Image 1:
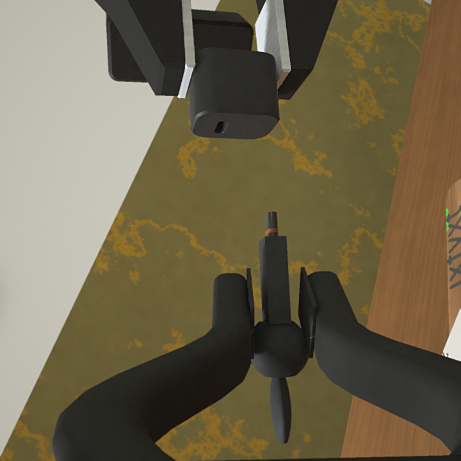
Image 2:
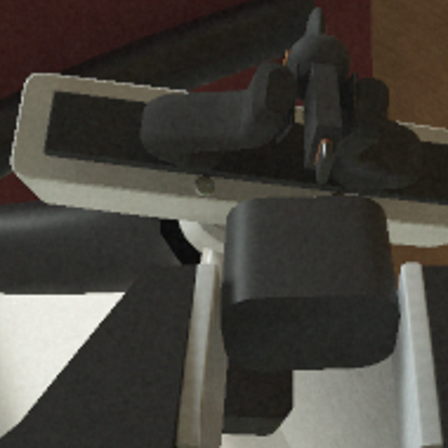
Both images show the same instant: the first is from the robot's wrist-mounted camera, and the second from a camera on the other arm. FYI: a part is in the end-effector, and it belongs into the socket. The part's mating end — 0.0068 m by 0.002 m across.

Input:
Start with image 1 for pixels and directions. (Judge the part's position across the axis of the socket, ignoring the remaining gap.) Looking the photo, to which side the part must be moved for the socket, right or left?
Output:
Left
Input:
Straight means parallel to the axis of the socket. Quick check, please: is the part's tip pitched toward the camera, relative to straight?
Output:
Yes
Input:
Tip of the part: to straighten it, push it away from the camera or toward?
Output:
Away
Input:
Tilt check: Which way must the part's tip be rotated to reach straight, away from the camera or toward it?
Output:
The tip must be rotated 3° away from the camera.
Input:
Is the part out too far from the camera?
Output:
No
